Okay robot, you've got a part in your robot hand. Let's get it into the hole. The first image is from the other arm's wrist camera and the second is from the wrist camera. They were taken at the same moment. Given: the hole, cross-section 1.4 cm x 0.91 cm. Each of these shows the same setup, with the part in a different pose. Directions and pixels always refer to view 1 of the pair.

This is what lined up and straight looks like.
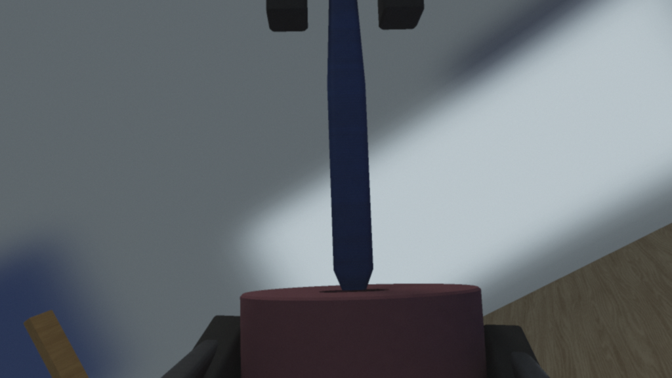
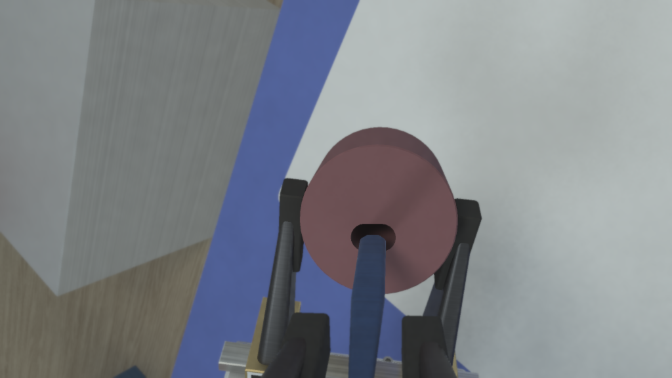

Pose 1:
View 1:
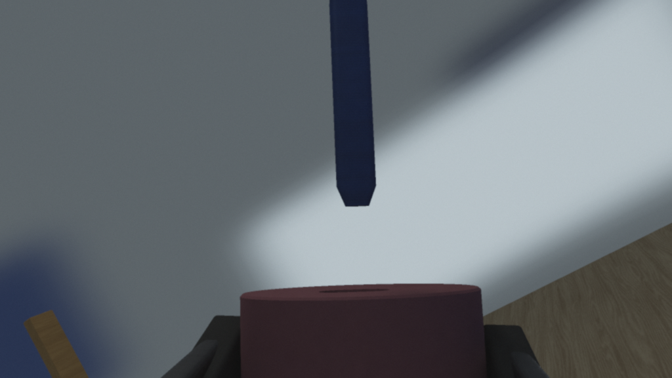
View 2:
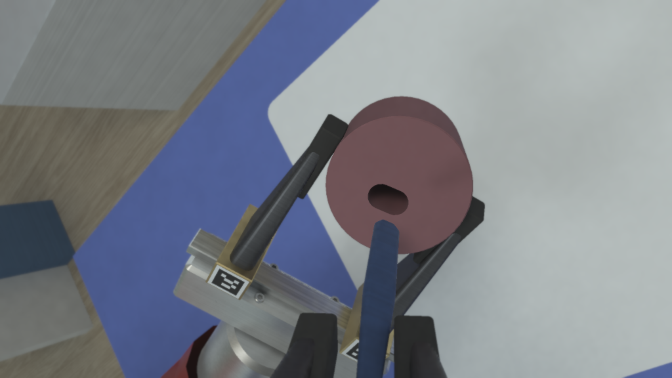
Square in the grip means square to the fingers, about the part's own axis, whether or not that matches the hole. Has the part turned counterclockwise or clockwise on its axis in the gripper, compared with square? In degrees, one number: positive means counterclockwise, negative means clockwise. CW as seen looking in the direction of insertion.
-23.9
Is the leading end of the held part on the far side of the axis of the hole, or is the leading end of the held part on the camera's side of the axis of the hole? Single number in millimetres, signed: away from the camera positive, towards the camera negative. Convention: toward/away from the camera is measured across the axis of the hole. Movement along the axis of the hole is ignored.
-1.4
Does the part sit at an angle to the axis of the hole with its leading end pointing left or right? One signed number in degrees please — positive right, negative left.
0.2
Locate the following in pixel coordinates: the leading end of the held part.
[357, 206]
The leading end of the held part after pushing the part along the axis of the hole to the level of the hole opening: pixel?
[360, 290]
